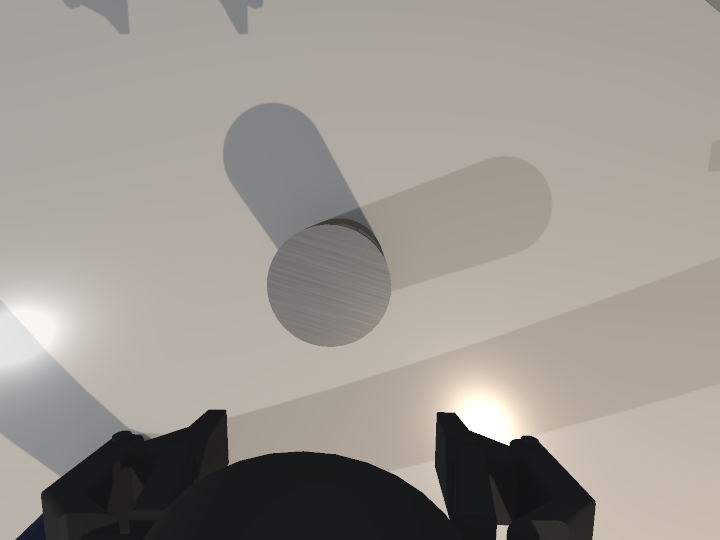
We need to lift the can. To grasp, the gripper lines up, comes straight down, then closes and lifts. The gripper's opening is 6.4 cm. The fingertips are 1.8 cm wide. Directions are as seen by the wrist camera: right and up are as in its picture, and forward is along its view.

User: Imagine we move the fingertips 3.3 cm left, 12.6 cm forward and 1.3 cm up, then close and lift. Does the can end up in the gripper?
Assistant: No

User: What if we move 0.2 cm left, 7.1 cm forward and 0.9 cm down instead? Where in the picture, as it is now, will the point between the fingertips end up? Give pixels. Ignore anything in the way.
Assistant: (337, 397)

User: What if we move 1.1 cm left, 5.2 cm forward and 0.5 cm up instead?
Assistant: (313, 379)
